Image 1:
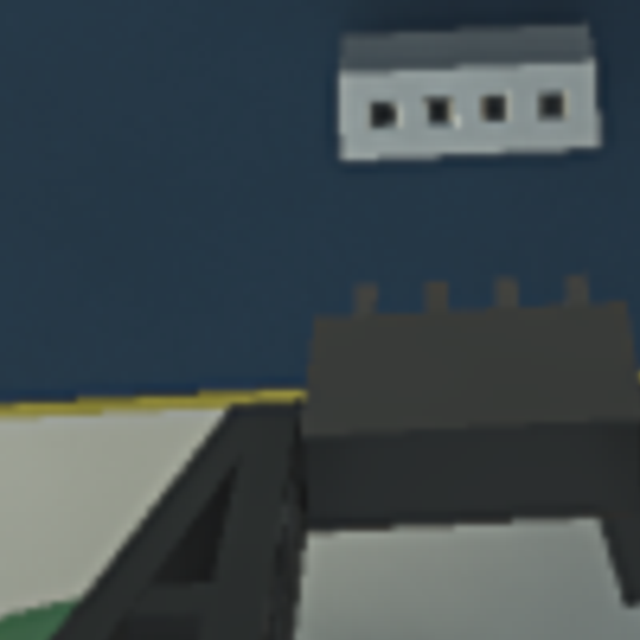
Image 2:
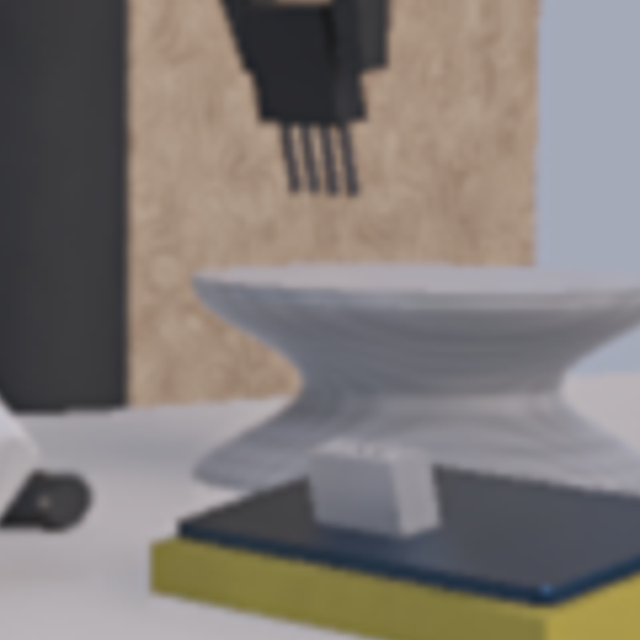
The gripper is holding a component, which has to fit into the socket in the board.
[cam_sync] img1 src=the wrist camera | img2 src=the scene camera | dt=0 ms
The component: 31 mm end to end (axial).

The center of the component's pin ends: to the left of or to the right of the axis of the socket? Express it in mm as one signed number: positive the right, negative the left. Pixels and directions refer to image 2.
0.0

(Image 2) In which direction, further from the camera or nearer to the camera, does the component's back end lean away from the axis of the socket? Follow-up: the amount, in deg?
0°
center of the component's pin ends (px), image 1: x=471, y=289
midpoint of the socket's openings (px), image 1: x=468, y=111
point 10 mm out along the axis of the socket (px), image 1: x=469, y=147
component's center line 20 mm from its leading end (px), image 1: x=473, y=405
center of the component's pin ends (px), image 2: x=324, y=194
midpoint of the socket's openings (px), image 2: x=365, y=450
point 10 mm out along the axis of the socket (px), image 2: x=356, y=390
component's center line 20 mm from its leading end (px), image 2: x=304, y=68
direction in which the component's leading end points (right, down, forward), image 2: [0.15, 0.93, 0.32]
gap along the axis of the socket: 42.0 mm
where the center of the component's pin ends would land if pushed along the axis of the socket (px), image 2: x=365, y=450
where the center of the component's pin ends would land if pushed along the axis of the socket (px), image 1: x=468, y=111
